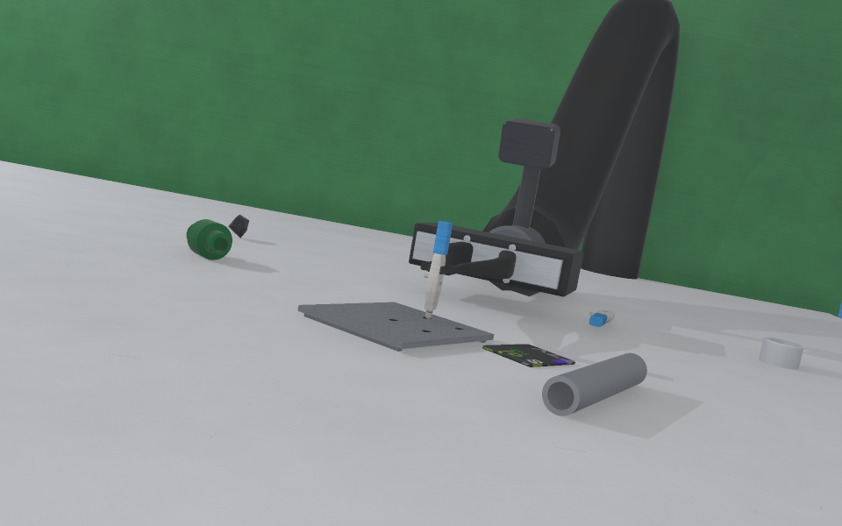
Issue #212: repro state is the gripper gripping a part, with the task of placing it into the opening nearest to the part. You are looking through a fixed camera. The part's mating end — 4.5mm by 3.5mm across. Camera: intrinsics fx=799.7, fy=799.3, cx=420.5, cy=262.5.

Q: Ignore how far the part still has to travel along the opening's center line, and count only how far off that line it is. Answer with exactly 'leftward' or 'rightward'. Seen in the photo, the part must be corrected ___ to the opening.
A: leftward
